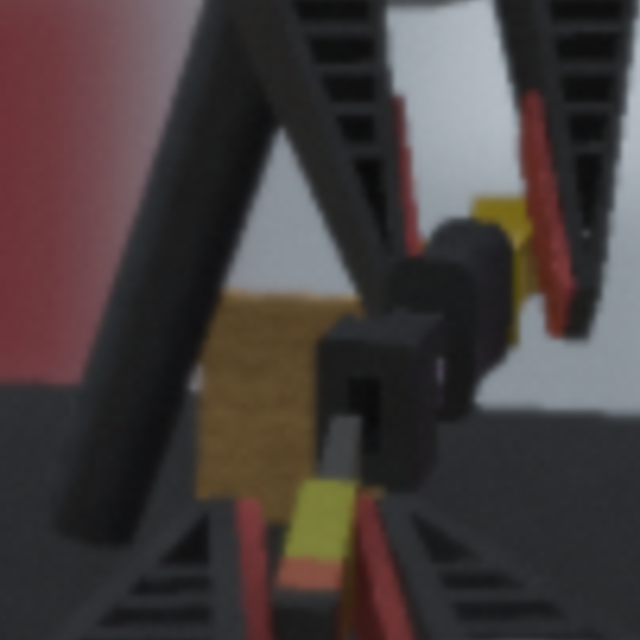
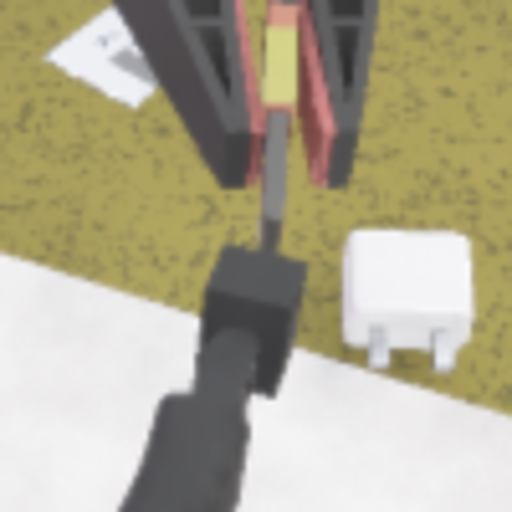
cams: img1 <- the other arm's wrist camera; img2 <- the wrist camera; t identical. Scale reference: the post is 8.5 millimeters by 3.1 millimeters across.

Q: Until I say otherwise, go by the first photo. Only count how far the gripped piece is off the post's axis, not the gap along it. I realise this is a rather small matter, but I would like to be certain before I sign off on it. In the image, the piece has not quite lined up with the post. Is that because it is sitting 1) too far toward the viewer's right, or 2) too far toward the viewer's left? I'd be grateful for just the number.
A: 1
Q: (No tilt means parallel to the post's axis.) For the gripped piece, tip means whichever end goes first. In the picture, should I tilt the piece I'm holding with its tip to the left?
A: No
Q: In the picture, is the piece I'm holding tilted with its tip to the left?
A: Yes
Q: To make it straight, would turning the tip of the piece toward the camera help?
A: Yes
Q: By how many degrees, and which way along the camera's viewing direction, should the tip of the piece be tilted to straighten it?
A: 4° toward the camera
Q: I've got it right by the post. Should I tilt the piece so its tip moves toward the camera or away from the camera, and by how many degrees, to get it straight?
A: Tip toward the camera, 4°
